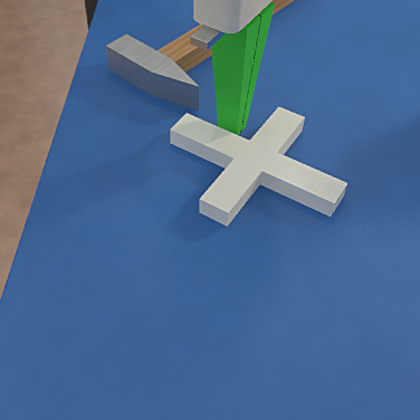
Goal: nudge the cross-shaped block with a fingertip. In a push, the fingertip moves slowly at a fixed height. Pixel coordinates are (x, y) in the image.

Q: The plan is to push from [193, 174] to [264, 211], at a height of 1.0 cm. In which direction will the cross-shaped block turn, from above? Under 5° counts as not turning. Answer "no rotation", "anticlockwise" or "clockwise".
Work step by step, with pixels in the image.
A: In the image, it goes mostly right.
The center of mass is at [254, 162].
The push's line passes below the center of mass.
Pushing right, below the center of mass, turns it counterclockwise.
Answer: anticlockwise
